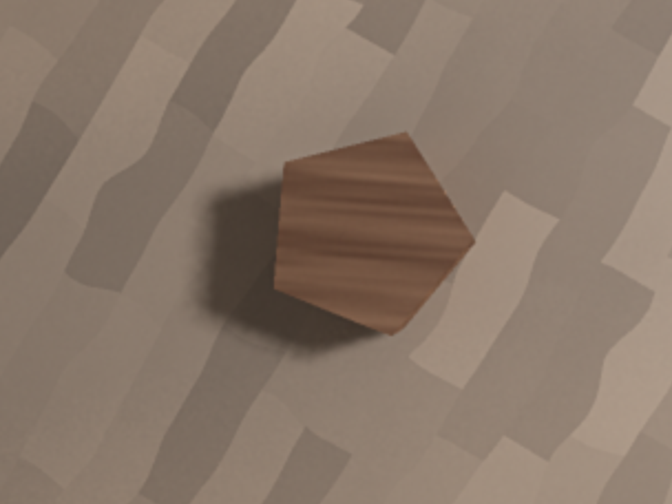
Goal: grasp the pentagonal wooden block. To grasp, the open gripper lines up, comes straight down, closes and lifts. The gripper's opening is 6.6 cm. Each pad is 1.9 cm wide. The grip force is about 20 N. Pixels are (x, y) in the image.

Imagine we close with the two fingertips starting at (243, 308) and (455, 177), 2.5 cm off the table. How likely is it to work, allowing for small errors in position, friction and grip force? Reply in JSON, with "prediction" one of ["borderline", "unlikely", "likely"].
{"prediction": "borderline"}
